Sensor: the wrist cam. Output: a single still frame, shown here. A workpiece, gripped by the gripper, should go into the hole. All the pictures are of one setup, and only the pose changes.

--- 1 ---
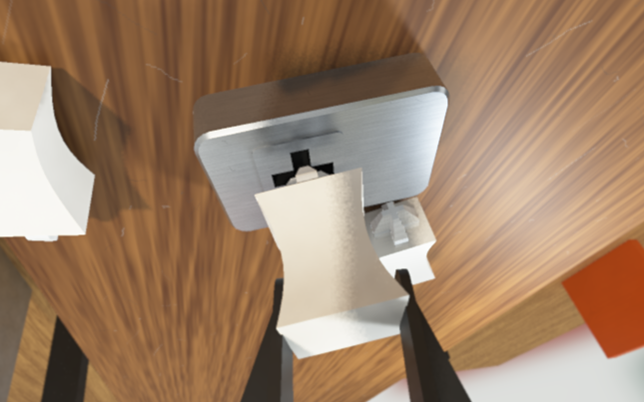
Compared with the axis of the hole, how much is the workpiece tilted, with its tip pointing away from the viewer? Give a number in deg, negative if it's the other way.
-1
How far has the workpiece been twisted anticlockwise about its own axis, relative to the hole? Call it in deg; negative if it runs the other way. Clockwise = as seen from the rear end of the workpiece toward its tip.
3
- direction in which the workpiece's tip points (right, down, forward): [-0.21, -0.85, 0.48]

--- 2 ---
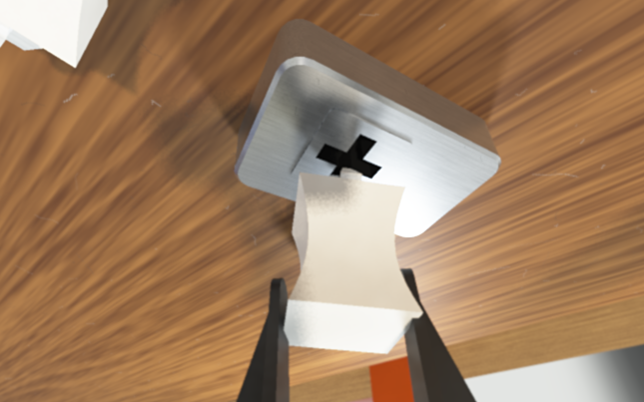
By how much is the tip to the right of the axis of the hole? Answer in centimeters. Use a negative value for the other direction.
-0.3
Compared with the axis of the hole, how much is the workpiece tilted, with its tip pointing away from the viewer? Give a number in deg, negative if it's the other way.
3
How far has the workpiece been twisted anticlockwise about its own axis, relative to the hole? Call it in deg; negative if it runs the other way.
20
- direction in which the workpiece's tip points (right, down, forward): [0.03, -0.84, 0.54]

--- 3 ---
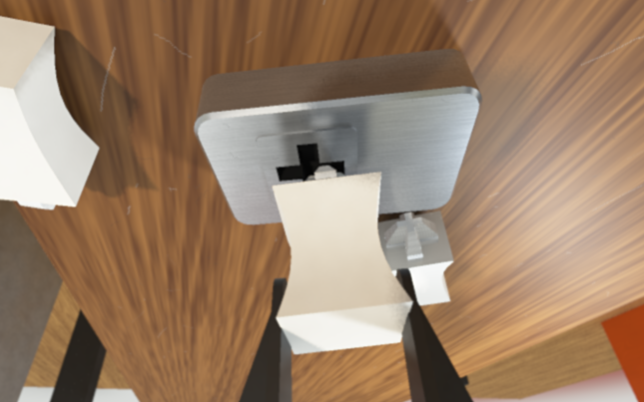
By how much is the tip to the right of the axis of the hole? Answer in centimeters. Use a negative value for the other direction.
0.6
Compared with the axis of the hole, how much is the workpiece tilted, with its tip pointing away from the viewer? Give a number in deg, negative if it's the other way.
-1
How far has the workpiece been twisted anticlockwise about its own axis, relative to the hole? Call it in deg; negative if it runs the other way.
0
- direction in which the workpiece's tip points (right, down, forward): [-0.09, -0.86, 0.50]

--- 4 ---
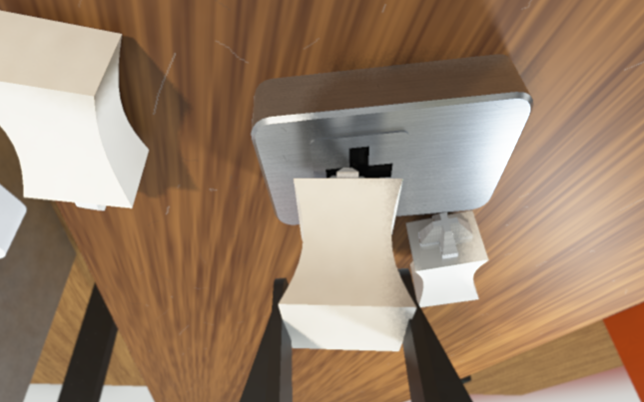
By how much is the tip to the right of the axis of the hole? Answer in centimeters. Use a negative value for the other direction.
-0.6
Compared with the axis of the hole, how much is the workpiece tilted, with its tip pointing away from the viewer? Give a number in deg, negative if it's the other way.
3
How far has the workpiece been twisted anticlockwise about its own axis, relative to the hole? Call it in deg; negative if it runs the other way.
-3
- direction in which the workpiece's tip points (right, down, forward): [0.05, -0.85, 0.53]
